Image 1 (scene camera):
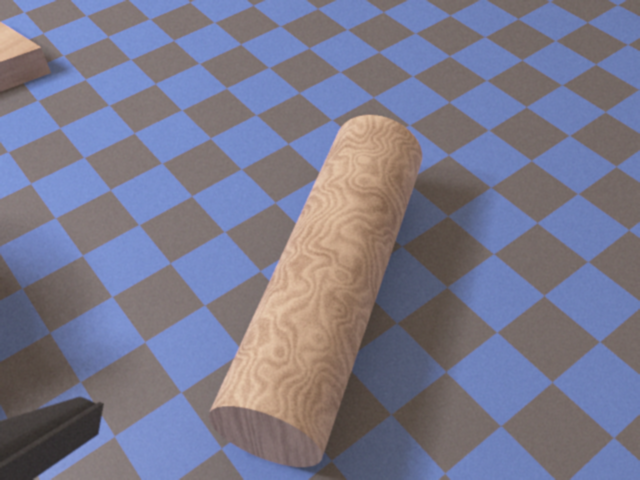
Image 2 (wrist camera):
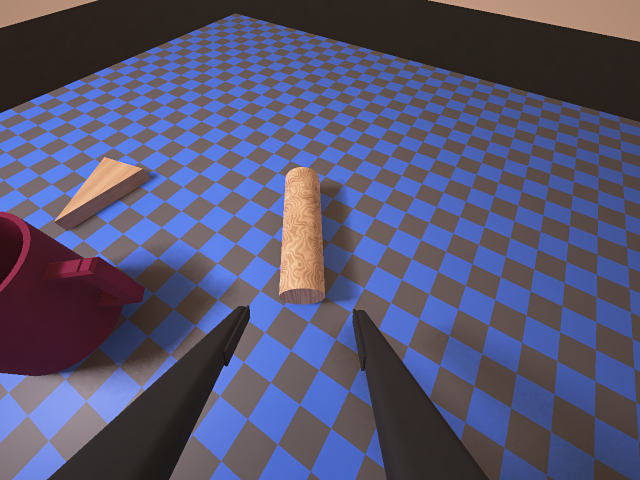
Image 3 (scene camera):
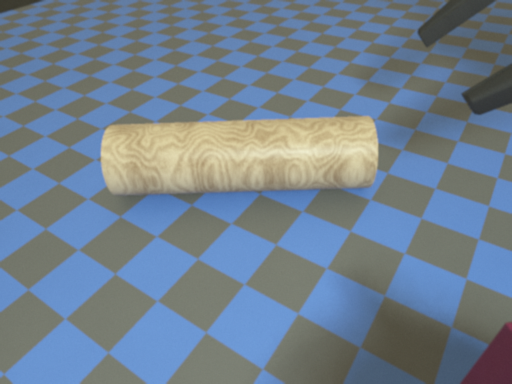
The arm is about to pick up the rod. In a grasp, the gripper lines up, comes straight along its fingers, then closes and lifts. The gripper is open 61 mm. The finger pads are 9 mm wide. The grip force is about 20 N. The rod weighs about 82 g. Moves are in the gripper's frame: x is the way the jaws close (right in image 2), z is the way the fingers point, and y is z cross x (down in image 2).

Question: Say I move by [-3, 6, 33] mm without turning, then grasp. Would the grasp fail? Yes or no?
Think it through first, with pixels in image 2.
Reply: Open fingertips: [259, 292] and [343, 295]
Their height above the table: 36 mm
Way in: clear.
Between the pads: nothing. They close 3 mm short of it.
Answer: Yes
